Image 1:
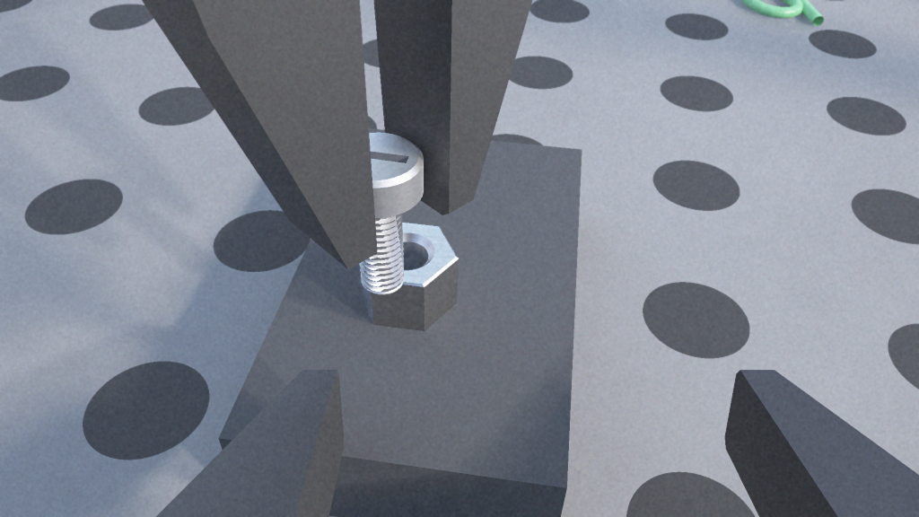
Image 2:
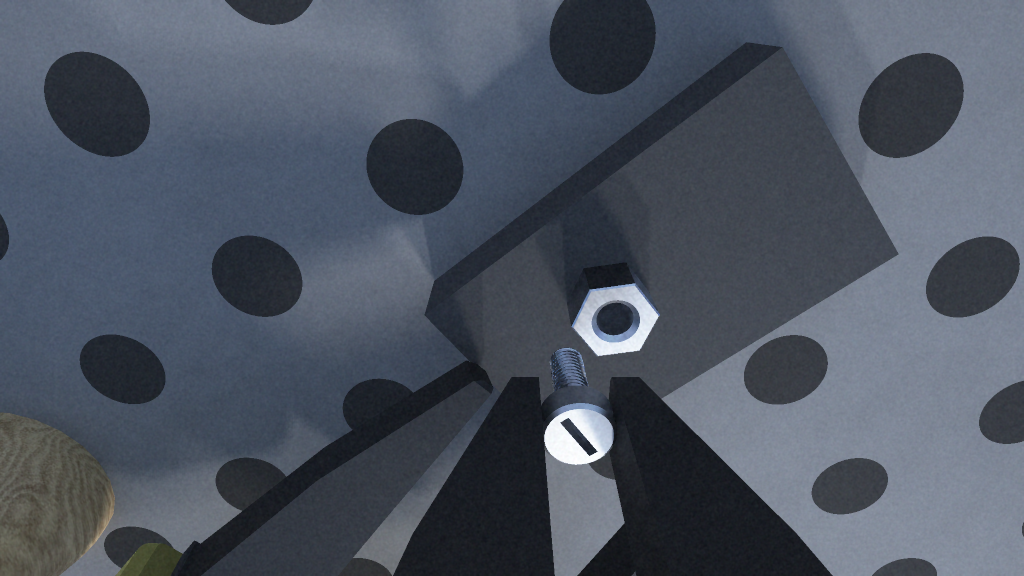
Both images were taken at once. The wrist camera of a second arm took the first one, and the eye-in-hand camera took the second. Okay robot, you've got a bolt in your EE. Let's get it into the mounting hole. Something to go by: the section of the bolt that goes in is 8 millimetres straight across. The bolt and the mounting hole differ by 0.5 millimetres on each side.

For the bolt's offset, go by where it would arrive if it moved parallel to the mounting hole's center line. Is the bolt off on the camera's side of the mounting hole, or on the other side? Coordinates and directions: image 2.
the other side

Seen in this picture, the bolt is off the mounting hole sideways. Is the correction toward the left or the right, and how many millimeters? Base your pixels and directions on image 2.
Toward the right, 13.6 mm

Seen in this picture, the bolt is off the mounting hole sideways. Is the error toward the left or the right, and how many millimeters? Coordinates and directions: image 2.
Toward the left, 13.6 mm
